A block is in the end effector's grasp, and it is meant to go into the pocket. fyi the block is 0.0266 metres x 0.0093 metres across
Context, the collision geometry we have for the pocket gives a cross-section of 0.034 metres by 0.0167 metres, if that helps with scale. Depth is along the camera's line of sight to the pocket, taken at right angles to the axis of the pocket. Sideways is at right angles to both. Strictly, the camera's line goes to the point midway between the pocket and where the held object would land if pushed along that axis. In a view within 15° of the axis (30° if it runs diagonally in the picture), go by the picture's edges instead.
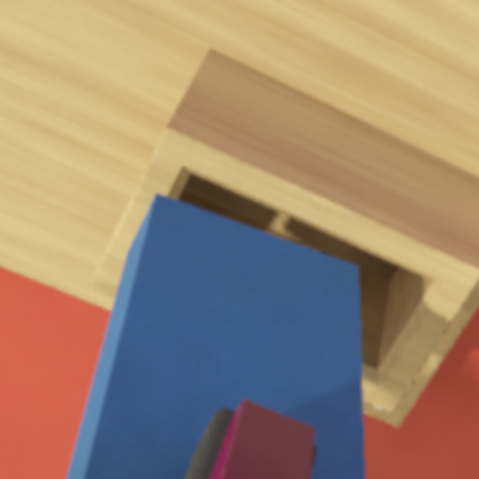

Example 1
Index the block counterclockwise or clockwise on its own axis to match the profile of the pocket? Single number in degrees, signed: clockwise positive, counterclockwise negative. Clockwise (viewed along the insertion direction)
0

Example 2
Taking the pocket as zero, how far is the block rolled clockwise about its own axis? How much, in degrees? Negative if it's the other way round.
0

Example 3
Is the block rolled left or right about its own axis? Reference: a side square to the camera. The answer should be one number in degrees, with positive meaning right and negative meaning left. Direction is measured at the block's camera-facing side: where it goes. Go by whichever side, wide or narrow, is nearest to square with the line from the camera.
18

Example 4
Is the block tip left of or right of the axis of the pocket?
Left

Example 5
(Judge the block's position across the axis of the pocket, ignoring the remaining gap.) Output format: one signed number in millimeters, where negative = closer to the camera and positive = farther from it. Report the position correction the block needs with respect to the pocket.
4

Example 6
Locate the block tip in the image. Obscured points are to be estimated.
(245, 257)

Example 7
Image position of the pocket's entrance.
(287, 281)

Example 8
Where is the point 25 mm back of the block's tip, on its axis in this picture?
(231, 383)

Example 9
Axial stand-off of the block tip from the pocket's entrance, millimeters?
3 mm

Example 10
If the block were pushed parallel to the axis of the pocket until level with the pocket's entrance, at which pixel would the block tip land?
(249, 246)

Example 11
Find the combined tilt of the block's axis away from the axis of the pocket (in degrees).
7°
